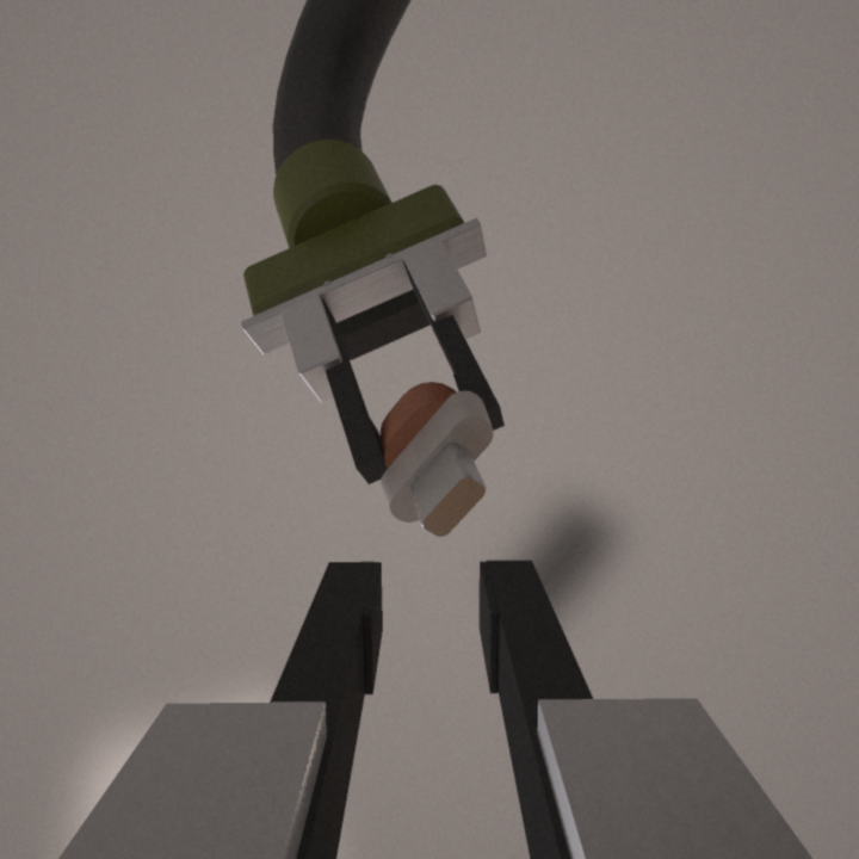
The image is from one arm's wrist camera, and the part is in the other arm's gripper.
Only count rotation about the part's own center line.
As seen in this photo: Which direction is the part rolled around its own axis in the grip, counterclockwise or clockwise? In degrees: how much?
29° counterclockwise
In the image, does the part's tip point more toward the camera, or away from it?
toward
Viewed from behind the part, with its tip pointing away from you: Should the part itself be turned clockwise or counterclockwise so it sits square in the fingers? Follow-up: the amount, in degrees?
29° counterclockwise
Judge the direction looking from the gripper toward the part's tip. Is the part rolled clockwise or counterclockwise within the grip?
clockwise
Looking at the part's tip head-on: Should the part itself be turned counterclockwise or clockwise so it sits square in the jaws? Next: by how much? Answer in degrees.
29° clockwise
